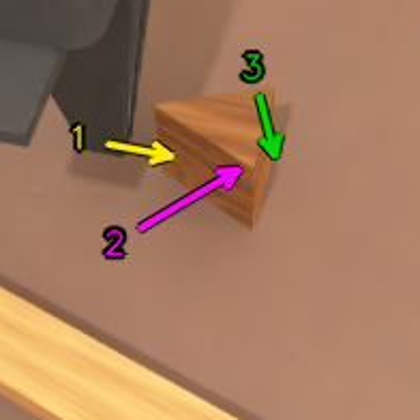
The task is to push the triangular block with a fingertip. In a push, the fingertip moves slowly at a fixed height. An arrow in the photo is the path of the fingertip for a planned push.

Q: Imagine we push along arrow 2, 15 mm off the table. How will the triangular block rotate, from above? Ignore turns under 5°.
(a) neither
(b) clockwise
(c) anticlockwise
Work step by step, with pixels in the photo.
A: The push goes from (140, 227) to (237, 170).
In the photo, it goes mostly right.
The center of mass is at (228, 153). Projected to the push's height, it's at (228, 160).
The push's line passes below the center of mass.
Pushing right, below the center of mass, turns it counterclockwise.
Answer: c
